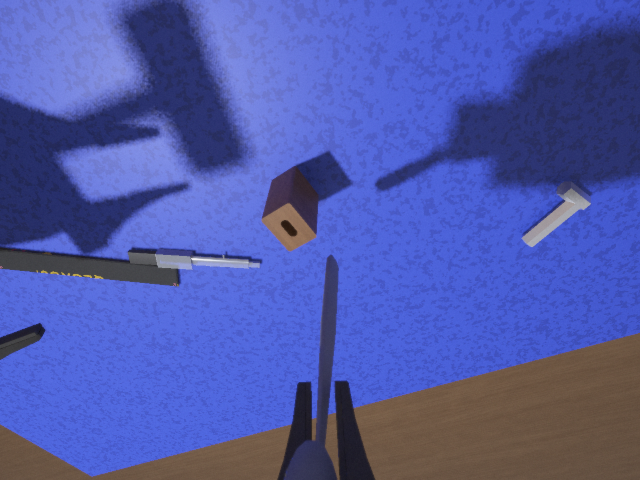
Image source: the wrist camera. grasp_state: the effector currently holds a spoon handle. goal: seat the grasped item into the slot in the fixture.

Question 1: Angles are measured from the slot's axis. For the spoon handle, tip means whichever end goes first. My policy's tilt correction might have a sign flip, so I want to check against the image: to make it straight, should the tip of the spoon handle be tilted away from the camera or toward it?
The tip should be tilted toward the camera.
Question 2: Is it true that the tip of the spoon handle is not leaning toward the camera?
Yes
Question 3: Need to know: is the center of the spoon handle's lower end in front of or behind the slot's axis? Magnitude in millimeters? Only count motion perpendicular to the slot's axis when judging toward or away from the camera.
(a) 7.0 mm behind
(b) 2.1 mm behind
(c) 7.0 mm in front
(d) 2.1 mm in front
a
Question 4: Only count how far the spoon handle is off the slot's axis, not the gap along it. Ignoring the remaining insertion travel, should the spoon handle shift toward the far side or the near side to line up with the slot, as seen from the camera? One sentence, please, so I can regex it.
It should shift toward the near side.
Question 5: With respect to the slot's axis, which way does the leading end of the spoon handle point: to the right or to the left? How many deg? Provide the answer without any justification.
right, 3°
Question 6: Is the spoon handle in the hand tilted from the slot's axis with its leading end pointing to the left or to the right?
right
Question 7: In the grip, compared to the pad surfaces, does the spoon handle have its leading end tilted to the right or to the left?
right
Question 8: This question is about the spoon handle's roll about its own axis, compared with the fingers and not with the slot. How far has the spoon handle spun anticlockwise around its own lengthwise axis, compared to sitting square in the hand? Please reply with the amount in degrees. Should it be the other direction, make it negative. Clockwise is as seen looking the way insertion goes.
+29
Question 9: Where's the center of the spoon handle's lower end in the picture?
[333, 258]
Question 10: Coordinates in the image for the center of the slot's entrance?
[289, 228]
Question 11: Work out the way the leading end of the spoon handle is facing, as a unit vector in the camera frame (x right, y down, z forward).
[0.07, -0.53, 0.84]
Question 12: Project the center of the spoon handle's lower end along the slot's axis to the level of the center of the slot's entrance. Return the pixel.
[332, 243]
